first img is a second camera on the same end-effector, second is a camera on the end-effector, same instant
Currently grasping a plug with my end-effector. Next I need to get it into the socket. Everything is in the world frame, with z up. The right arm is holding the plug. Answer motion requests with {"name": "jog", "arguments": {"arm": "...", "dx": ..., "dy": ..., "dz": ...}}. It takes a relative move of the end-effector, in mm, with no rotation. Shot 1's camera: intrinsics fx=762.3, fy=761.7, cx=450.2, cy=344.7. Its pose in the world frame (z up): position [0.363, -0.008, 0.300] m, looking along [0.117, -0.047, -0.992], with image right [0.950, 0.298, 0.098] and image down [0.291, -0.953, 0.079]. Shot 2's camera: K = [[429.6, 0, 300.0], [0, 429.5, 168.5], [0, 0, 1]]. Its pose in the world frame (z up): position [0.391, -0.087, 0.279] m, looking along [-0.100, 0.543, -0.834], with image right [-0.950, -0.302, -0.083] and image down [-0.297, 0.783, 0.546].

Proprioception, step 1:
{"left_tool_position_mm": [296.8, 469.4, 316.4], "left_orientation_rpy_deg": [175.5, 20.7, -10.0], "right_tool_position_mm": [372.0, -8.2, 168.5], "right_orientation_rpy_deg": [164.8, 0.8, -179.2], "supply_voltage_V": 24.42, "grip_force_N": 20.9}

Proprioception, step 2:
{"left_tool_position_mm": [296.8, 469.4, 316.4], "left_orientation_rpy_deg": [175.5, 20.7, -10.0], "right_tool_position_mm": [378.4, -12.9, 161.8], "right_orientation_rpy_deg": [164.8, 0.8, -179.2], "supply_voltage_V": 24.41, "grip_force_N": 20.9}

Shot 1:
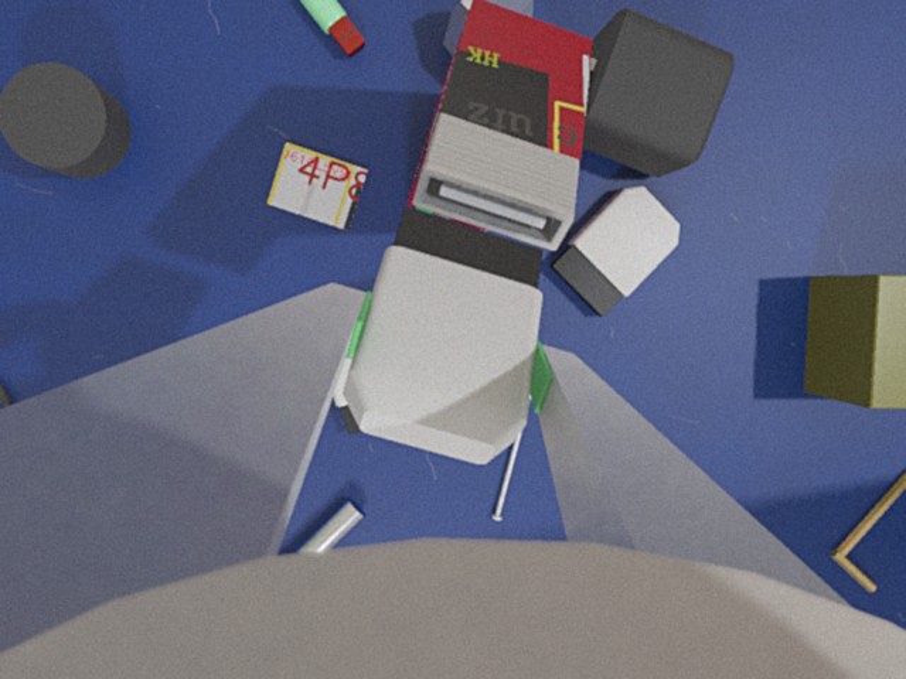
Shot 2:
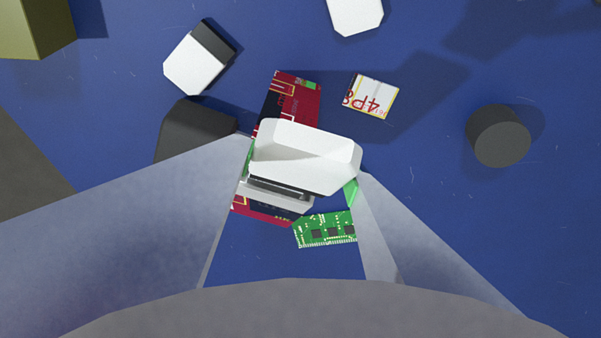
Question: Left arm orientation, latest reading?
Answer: [175.5, 20.7, -10.0]
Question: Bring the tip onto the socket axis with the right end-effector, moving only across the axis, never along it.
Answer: {"name": "jog", "arguments": {"arm": "right", "dx": 3.3, "dy": 0.0, "dz": 0.0}}
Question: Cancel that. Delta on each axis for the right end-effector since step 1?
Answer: [6.4, -4.7, -6.7]
